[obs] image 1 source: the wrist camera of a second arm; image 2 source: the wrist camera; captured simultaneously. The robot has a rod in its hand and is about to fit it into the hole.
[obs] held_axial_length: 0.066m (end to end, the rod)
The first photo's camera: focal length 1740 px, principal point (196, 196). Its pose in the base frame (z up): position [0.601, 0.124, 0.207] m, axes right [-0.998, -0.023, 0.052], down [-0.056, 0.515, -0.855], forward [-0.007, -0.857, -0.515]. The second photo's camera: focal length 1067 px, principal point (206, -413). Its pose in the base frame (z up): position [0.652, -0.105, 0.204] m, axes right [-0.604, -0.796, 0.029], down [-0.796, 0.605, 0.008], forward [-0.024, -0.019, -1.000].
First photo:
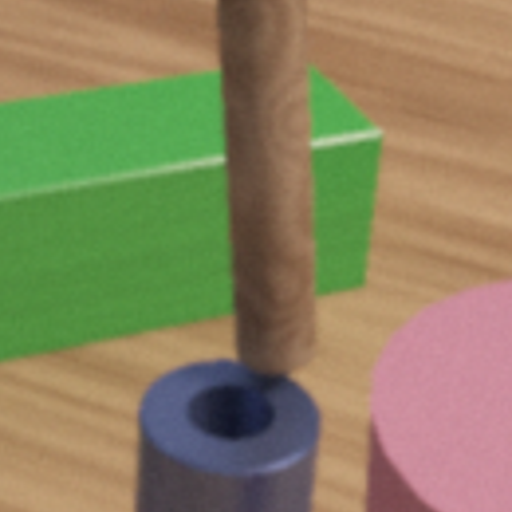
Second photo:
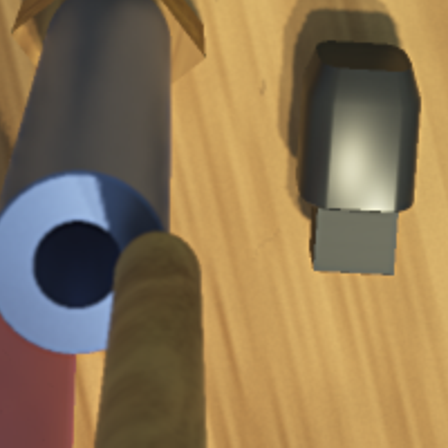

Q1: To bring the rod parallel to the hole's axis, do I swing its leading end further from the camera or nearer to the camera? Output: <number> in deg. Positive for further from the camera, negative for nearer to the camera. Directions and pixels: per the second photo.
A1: -8
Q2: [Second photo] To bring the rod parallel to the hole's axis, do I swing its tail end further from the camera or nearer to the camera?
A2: Further
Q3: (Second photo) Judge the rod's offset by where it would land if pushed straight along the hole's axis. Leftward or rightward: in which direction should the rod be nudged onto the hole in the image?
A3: Leftward
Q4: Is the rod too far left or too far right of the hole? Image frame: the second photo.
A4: right
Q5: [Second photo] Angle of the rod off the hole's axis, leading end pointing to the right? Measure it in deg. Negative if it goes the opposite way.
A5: 1
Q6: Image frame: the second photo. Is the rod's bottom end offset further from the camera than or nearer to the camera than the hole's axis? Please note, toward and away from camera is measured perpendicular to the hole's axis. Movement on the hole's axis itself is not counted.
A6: Nearer
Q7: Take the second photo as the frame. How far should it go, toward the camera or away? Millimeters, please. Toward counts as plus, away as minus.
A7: -1.2 mm
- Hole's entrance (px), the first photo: (230, 412)
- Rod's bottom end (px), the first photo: (276, 358)
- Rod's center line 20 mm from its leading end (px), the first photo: (270, 217)
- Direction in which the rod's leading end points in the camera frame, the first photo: [0.06, 0.89, 0.45]
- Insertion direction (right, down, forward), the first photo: [-0.05, 0.86, 0.52]
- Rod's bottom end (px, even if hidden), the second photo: (158, 272)
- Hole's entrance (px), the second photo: (77, 264)
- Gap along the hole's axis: 2.5 mm
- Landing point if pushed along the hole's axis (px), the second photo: (158, 259)
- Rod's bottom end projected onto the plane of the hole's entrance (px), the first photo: (275, 374)
